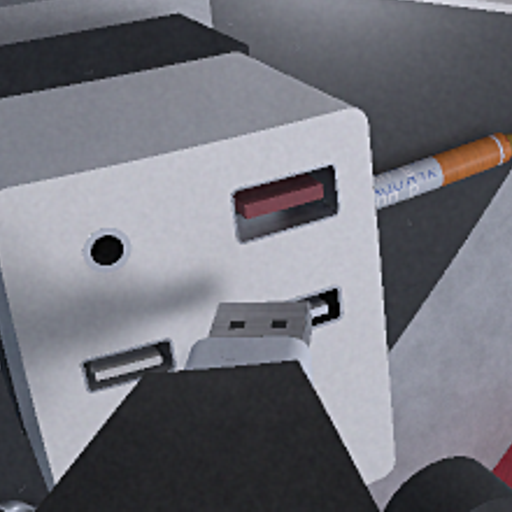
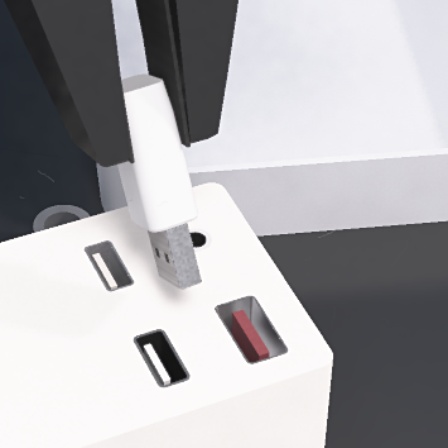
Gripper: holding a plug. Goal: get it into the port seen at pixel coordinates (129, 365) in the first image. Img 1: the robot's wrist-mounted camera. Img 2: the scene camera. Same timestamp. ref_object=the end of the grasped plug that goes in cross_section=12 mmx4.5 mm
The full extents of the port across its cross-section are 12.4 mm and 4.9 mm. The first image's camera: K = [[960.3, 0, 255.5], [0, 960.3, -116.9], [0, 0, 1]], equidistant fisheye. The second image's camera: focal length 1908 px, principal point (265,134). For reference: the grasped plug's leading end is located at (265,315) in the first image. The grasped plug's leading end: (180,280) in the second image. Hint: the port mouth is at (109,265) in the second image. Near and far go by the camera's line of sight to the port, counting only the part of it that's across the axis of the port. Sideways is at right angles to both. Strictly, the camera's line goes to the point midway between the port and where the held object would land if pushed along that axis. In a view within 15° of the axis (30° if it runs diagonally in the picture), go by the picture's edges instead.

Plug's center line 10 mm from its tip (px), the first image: (255,358)
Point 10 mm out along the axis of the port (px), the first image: (151,401)
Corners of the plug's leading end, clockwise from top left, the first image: (218,301), (309,299), (312,327), (222,329)
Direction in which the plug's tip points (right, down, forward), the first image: [0.13, -0.13, 0.98]
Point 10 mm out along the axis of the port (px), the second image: (108,228)
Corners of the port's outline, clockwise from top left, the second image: (85,248), (108,241), (132,283), (109,290)
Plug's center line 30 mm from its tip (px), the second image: (142,126)
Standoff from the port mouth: 9.3 mm
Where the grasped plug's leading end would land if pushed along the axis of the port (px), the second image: (180,314)
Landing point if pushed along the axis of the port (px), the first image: (238,287)
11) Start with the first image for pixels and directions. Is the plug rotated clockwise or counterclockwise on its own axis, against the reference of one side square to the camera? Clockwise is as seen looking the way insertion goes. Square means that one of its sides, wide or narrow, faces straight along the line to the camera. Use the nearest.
Counterclockwise
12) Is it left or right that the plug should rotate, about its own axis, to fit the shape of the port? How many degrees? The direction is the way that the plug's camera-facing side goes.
0°
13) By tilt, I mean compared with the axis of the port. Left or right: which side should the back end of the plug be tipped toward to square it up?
Right
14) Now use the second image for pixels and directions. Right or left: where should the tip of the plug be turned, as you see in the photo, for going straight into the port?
left
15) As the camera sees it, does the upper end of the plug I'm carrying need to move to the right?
Yes
